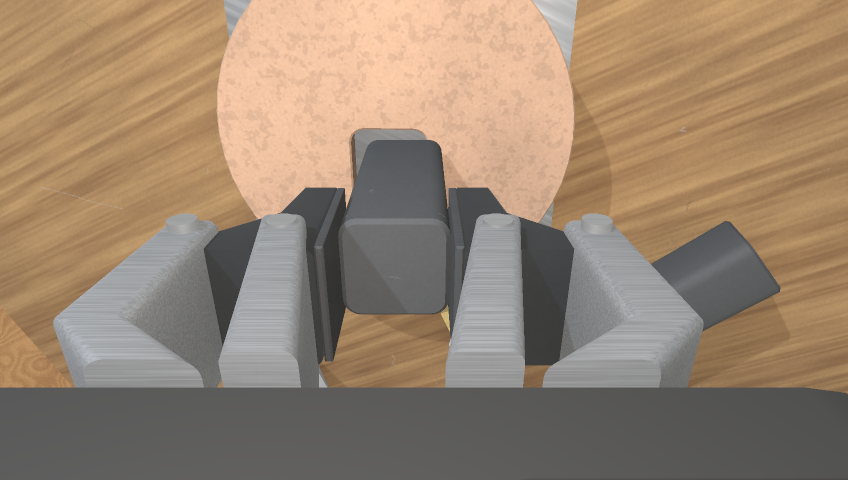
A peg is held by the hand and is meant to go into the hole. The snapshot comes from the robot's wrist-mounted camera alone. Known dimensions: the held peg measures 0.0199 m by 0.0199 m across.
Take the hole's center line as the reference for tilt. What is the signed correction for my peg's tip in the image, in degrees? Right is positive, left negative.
2°
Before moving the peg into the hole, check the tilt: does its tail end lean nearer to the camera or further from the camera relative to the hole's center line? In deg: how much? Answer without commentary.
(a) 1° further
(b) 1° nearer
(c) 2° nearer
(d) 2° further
c
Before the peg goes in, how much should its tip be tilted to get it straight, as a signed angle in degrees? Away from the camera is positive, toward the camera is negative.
-2°
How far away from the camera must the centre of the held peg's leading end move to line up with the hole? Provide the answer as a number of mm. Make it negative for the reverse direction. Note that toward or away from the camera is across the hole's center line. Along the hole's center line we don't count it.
-0.2
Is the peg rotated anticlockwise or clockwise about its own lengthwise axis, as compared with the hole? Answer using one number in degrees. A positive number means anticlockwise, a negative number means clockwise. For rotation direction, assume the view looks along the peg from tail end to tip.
0
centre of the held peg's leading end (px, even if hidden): (404, 175)
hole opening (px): (389, 167)
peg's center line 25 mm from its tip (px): (400, 210)
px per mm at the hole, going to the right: 3.7
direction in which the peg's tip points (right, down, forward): [0.00, -0.43, 0.90]
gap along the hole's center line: 2.7 mm
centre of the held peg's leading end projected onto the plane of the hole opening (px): (405, 171)
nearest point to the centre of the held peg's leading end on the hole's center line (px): (388, 170)
